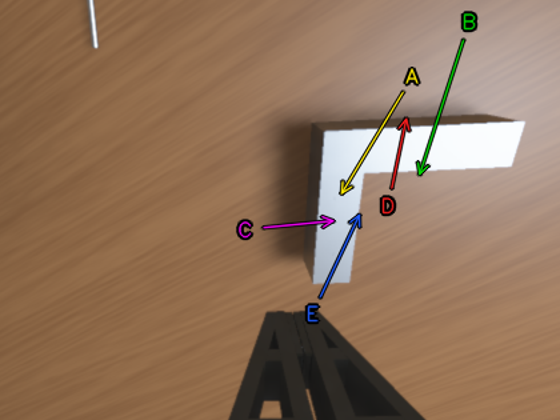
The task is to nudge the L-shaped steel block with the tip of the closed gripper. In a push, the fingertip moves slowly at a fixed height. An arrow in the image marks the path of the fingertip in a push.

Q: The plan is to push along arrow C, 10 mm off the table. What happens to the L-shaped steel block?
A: It slides, and turns counterclockwise by about 15° (seen from above).
